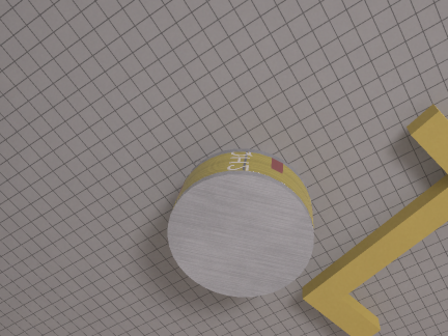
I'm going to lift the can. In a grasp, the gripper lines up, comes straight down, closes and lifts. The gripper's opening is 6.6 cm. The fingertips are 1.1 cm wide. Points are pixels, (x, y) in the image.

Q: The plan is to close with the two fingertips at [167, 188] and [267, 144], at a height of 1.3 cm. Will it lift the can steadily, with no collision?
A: No.
